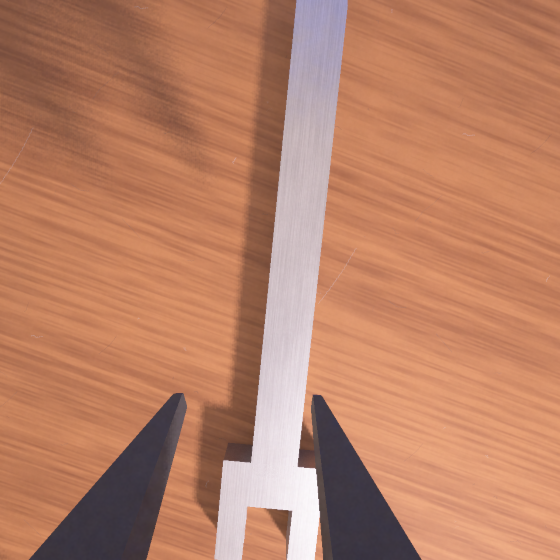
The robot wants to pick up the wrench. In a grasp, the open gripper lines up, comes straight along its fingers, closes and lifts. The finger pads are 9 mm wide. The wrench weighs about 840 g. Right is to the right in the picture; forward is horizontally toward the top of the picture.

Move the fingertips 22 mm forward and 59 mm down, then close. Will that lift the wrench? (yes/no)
no

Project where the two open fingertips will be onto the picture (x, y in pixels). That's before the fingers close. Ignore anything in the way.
(218, 310) and (299, 311)

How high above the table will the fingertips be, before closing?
-5 mm
